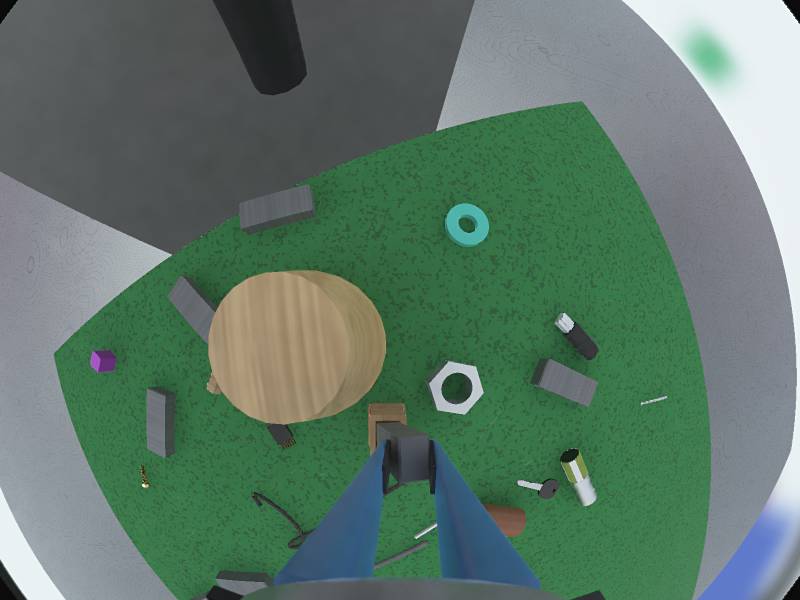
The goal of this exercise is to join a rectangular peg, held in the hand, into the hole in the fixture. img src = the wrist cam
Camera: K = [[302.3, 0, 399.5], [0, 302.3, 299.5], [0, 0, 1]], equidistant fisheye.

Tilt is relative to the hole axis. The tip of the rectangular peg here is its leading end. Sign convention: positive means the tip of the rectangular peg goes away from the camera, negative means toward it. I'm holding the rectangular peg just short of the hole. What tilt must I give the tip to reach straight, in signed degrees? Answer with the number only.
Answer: -9
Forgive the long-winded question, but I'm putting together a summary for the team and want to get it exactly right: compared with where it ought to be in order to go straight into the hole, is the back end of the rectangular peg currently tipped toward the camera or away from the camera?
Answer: Toward
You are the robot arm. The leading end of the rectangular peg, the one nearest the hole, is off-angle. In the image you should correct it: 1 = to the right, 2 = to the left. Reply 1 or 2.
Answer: 1
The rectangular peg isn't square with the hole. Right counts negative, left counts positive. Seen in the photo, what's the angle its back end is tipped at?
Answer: -11°
